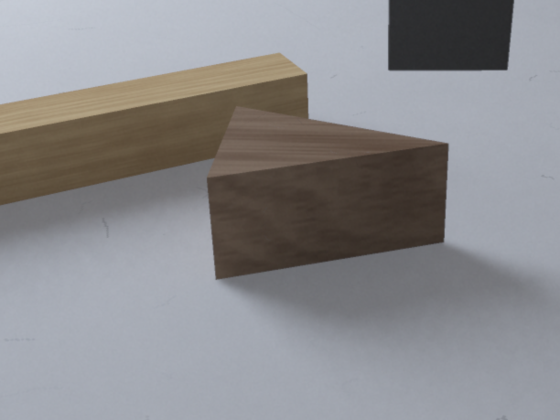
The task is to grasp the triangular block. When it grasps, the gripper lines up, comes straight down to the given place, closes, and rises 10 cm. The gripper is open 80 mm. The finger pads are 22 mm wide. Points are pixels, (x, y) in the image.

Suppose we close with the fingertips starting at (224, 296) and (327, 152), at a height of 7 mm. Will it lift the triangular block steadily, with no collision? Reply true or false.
true
